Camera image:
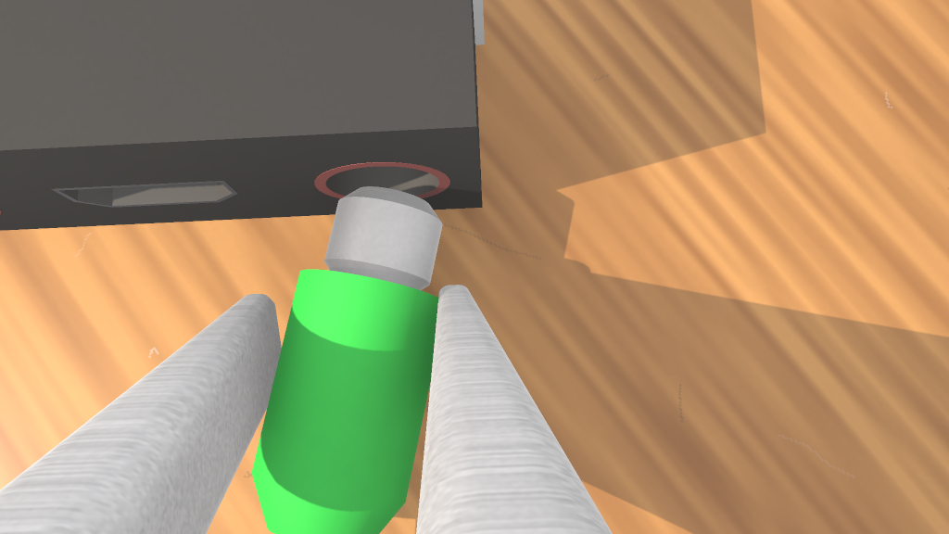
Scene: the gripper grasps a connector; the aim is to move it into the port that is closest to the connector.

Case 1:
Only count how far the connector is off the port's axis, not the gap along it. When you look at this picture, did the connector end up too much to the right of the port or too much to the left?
right
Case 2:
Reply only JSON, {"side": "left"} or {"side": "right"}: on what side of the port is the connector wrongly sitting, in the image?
{"side": "right"}
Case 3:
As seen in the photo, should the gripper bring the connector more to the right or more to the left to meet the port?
It should bring it more to the left.
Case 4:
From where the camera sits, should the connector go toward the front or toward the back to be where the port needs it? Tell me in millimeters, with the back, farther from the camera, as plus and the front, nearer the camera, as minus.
-2.9 mm
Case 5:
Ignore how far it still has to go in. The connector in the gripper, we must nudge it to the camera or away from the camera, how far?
To the camera, 2.9 mm.
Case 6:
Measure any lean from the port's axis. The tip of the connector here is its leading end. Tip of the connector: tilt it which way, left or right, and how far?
14° to the left
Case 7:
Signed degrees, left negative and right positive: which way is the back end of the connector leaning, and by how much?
-14°
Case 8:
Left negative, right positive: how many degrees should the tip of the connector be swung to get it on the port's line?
-14°
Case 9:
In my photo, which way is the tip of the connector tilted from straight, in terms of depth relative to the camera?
Toward the camera
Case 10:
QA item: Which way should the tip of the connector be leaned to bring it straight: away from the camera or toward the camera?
The tip should be leaned 2° away from the camera.
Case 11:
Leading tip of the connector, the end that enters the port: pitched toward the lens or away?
Toward the lens
